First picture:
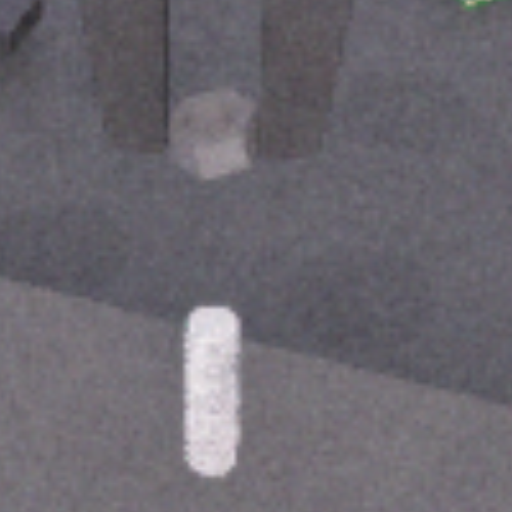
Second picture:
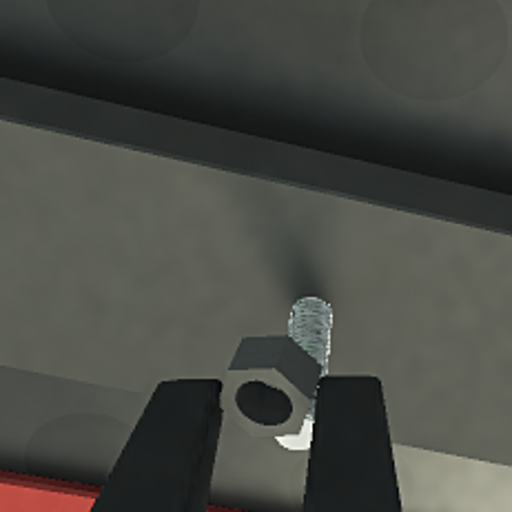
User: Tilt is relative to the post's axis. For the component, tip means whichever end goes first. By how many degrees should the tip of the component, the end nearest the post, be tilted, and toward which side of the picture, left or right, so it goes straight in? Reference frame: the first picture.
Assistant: 12° to the left
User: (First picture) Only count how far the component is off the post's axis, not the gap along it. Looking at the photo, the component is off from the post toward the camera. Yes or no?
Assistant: No
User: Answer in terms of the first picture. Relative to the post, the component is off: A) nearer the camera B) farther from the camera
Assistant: B
